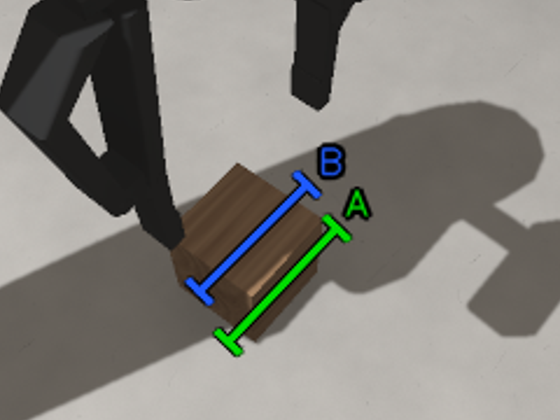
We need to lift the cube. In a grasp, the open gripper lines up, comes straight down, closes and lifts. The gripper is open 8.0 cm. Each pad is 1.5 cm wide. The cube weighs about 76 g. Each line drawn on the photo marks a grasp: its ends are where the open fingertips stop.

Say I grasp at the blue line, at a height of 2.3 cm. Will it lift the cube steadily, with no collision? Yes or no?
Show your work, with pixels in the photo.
Open fingertips: [199, 291] and [307, 184]
Way in: clear.
The fingers overlap it by 2.7 cm from their tips.
Width at the pads: 5.0 cm
Once gripped, the pads press on it head-on.
Weight: about 76 g
Center of mass: [246, 254], 0.5 cm horizontally from the middle of where it's gripped
The pads can hold that.
Answer: Yes
